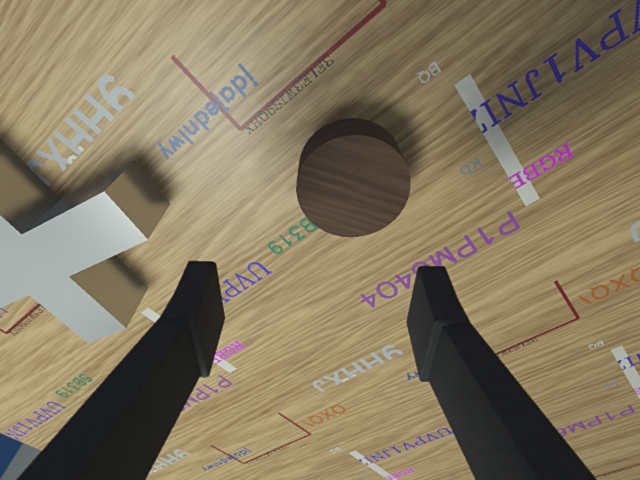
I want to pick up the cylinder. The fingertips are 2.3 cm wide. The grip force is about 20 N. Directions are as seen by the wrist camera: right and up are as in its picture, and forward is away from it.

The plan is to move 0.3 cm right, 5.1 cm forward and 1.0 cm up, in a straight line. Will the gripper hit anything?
No

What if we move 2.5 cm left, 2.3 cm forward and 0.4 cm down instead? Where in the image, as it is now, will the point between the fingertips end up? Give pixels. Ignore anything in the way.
(250, 295)
